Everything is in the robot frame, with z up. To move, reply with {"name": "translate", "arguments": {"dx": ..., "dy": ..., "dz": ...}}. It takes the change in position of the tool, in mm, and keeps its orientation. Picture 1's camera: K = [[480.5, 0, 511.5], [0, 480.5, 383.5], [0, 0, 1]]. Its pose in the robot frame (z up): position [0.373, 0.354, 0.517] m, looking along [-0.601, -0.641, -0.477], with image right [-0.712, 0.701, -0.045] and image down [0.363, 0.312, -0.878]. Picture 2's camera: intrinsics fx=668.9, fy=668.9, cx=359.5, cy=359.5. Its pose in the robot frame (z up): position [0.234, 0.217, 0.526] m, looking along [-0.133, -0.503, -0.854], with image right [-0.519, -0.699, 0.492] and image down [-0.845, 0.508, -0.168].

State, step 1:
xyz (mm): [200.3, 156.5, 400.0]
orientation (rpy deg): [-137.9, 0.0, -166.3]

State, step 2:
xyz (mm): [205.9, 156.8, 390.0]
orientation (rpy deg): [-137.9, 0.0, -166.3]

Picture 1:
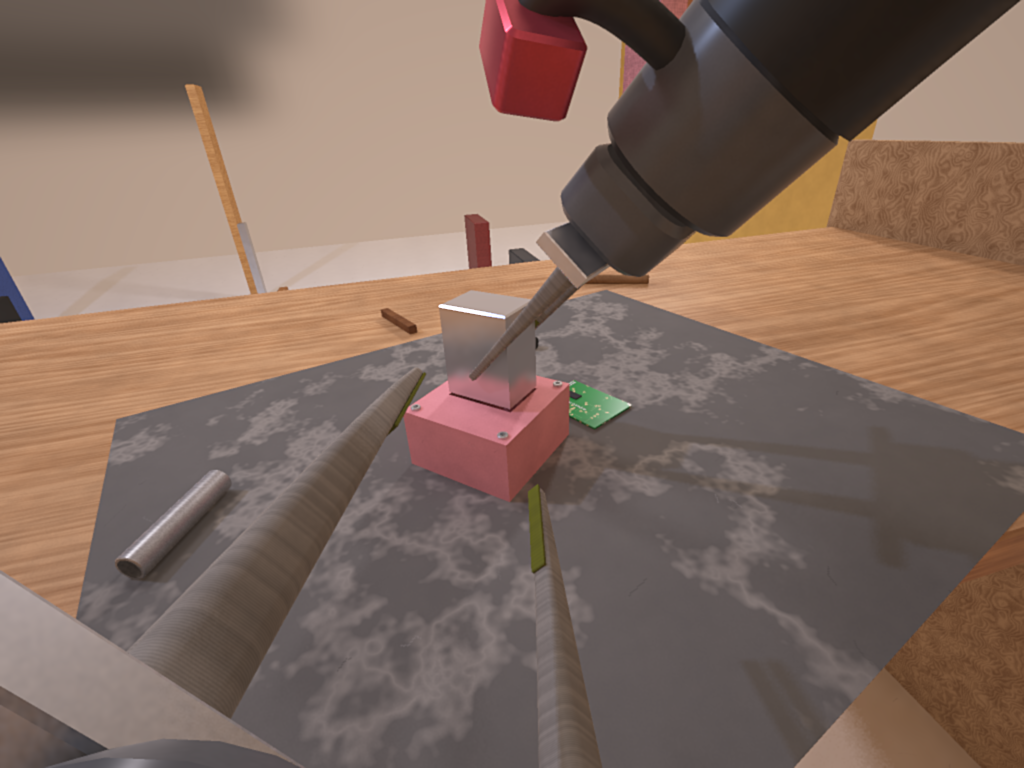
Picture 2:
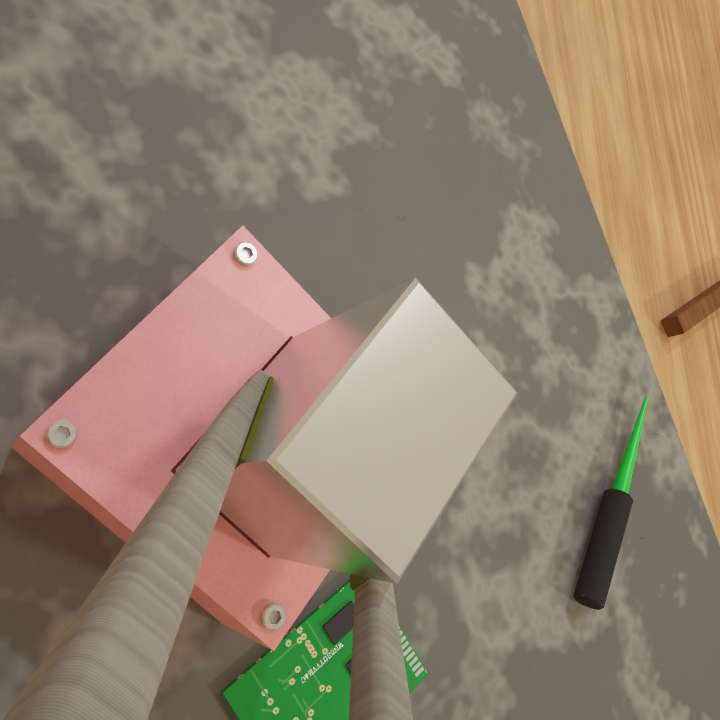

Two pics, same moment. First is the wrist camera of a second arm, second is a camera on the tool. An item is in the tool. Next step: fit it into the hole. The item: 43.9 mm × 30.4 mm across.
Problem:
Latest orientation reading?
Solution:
[-137.9, 0.0, -166.3]

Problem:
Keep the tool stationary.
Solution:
{"name": "translate", "arguments": {"dx": 0.0, "dy": 0.0, "dz": 0.0}}

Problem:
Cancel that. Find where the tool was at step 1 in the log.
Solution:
[200.3, 156.5, 400.0]

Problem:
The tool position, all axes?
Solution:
[205.9, 156.8, 390.0]
